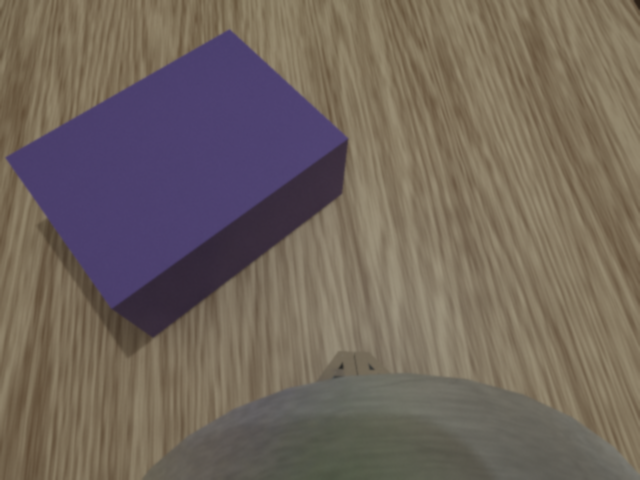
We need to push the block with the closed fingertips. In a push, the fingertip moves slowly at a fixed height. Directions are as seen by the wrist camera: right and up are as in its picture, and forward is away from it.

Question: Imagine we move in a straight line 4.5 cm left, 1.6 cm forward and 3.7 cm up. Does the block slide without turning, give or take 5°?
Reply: No

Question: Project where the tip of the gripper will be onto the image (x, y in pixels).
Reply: (200, 228)
